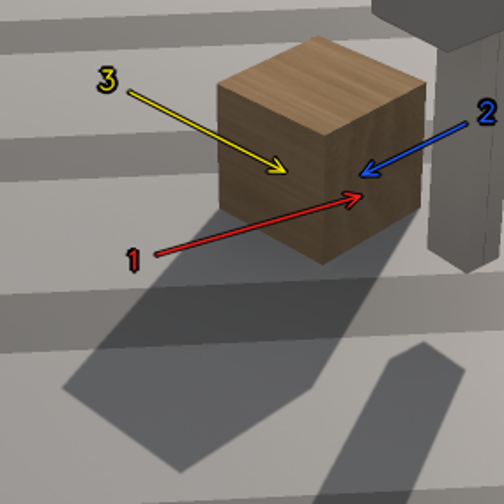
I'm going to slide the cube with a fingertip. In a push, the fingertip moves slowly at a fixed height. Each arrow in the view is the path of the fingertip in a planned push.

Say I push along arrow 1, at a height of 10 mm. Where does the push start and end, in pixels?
From (156, 254) to (359, 196)

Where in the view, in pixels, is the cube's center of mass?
(320, 146)

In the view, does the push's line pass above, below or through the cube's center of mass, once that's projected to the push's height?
Below it

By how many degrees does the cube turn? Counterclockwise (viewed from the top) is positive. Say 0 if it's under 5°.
34
